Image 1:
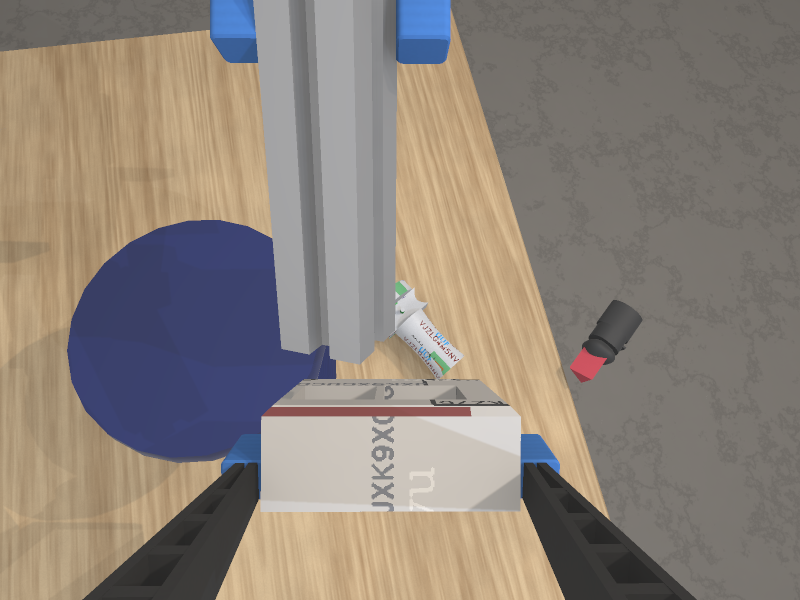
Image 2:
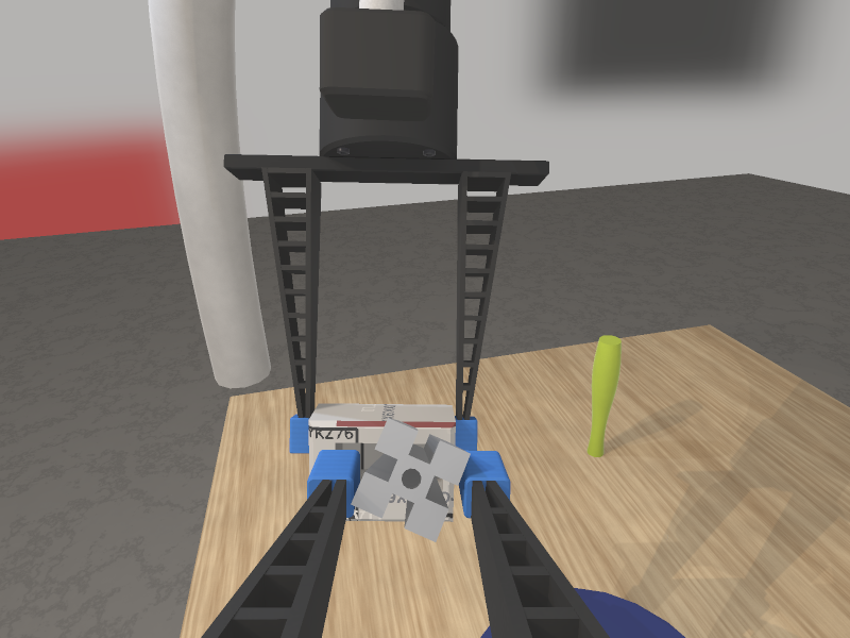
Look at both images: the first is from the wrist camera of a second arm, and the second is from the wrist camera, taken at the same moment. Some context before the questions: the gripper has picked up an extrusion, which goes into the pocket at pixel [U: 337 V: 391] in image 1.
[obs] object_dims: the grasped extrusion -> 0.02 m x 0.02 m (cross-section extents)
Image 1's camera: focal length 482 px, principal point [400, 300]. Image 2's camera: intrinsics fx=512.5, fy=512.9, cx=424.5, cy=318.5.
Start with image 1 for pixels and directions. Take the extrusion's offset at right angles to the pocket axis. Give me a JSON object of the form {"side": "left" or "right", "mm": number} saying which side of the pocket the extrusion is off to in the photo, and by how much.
{"side": "right", "mm": 0.9}

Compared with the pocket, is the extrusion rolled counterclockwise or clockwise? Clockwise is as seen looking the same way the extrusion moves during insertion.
clockwise

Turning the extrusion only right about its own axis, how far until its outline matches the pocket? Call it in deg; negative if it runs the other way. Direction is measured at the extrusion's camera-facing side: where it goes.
22.3

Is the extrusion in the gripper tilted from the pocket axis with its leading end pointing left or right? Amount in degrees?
right, 2.1 deg

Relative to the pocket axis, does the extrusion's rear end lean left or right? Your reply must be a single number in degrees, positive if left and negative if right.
2.1

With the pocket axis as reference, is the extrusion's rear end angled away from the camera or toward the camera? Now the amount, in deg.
toward, 20.4 deg

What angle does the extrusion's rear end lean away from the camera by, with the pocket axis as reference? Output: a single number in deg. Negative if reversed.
-20.4

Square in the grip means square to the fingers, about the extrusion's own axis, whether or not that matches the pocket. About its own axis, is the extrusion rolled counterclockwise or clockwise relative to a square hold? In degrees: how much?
clockwise, 22.5 deg

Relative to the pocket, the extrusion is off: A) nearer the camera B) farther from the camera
A

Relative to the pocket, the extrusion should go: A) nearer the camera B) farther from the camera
B
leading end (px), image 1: [340, 339]
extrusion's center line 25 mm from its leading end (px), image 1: [337, 236]
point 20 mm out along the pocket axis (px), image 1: [337, 315]
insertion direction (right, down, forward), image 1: [0.00, 1.00, -0.01]
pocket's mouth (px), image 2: [417, 468]
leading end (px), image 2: [412, 456]
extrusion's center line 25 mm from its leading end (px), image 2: [412, 461]
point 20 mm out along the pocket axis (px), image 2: [417, 492]
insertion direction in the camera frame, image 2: [-0.02, -0.16, 0.99]
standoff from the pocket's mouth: 0.0147 m
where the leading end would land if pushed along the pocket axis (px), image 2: [412, 441]
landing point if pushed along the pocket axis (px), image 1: [340, 400]

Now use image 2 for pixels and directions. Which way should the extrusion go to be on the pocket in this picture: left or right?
right

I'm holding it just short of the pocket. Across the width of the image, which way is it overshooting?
To the left.

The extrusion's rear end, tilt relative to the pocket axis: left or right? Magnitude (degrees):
right, 0.1 deg
